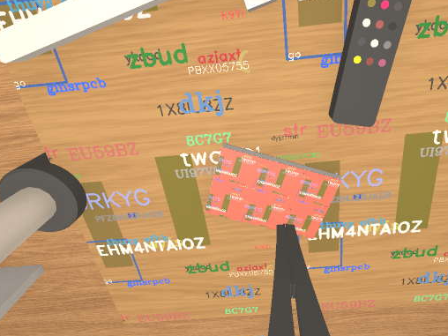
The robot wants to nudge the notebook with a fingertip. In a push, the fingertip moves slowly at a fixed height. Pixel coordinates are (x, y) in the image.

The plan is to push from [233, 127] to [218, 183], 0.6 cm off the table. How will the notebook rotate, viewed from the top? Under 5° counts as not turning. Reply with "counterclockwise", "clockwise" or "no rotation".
counterclockwise
